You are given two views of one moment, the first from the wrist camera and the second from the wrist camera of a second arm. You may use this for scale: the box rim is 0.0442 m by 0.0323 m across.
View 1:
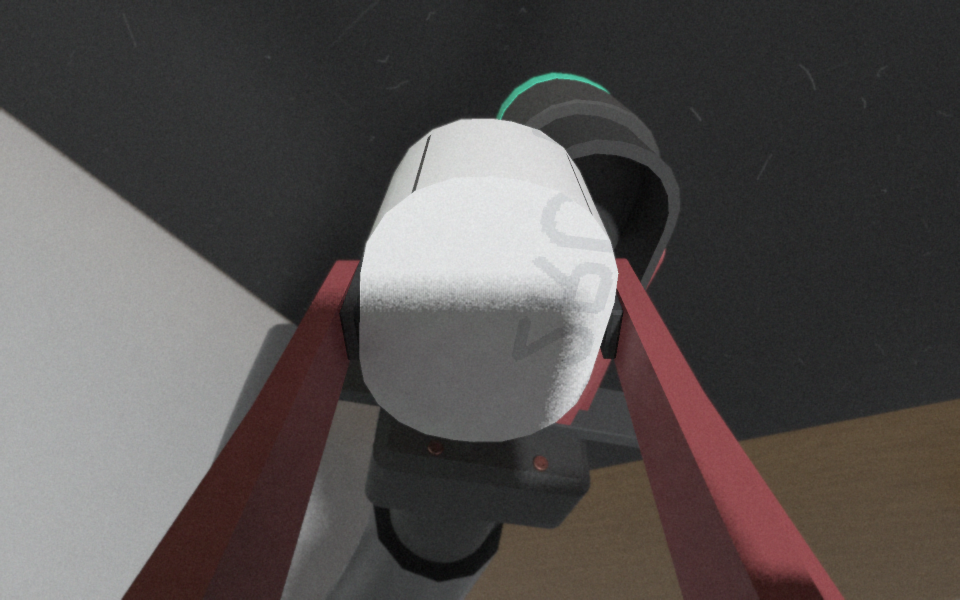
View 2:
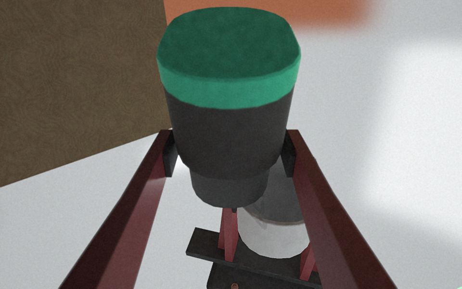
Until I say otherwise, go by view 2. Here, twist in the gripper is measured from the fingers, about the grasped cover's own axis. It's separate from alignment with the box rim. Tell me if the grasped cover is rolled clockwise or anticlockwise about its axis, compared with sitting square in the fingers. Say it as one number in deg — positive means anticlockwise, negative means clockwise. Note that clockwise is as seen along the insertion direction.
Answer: -8
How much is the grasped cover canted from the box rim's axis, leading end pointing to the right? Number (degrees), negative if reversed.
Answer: -2
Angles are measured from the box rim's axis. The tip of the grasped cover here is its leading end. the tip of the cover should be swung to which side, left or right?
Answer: right
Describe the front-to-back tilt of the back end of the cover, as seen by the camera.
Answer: Leaning toward the camera
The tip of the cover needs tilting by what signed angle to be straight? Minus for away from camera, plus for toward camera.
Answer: +2°
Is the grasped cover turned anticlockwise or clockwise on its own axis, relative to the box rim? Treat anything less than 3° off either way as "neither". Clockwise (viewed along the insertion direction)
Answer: Anticlockwise
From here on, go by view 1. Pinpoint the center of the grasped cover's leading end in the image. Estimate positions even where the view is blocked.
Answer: (482, 245)
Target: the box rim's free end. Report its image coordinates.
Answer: (588, 245)
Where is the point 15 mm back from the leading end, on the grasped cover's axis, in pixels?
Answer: (482, 285)
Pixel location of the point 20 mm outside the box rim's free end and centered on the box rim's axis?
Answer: (611, 294)
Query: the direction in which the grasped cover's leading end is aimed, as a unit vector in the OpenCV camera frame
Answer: [0.00, -0.55, 0.84]
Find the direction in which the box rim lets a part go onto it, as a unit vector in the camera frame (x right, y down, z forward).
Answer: [-0.03, -0.52, 0.85]
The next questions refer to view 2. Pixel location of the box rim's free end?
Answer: (229, 164)
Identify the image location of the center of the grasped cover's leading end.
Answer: (279, 176)
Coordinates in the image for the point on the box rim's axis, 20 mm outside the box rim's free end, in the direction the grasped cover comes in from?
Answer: (229, 190)
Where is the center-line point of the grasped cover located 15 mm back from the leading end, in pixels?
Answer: (276, 196)
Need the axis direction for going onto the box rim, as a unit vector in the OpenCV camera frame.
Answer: [0.00, -0.71, -0.70]
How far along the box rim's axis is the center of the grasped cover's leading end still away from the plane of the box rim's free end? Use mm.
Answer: 5 mm
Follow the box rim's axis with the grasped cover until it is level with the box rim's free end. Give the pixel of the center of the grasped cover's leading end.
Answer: (280, 169)
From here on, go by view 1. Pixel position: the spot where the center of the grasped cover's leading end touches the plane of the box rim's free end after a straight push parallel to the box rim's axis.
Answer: (481, 235)
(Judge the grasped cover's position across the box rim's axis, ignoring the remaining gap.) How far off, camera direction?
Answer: 9 mm too close to the camera.
